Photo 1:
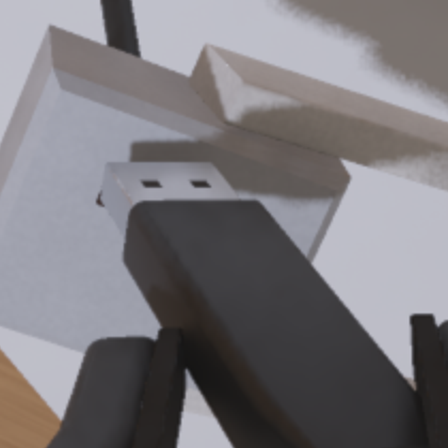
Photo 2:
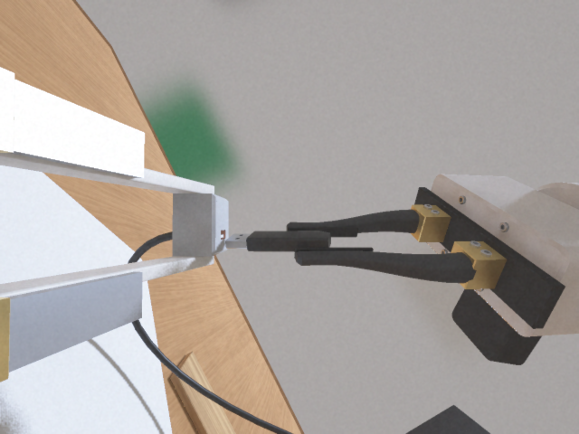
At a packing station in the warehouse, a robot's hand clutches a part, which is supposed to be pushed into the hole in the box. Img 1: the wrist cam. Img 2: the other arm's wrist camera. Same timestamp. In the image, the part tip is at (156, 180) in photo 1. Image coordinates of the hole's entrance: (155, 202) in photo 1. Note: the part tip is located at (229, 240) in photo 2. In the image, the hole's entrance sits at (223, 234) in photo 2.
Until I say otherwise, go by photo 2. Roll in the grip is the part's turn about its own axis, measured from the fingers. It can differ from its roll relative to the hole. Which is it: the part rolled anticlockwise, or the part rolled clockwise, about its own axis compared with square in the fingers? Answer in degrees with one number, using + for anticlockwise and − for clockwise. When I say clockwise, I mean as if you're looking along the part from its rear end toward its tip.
-14

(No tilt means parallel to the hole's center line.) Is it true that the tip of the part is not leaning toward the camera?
Yes

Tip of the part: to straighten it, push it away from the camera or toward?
Toward

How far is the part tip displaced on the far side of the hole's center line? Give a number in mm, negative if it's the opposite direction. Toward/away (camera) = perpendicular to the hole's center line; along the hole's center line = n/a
1.8

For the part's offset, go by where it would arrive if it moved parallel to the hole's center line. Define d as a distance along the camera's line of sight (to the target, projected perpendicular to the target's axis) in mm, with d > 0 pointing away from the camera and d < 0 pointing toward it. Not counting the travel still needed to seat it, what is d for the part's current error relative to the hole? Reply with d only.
1.8

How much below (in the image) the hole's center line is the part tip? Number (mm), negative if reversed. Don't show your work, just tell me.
3.4

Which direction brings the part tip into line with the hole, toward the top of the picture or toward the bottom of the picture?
up

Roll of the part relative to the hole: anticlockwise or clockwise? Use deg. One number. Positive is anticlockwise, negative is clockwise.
16

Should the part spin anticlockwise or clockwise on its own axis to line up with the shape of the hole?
clockwise

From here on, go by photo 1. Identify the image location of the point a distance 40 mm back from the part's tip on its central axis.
(299, 384)

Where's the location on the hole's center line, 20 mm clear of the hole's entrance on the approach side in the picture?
(174, 277)

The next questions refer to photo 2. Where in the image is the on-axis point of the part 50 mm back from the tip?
(322, 241)

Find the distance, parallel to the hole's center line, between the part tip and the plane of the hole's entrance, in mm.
3.3 mm

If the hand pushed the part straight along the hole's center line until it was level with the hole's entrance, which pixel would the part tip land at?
(223, 240)

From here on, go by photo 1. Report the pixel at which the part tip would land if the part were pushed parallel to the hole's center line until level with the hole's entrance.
(153, 169)

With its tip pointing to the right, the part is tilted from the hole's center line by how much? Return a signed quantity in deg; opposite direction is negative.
-11

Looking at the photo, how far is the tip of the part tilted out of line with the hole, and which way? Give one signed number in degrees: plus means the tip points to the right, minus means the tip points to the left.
-11°
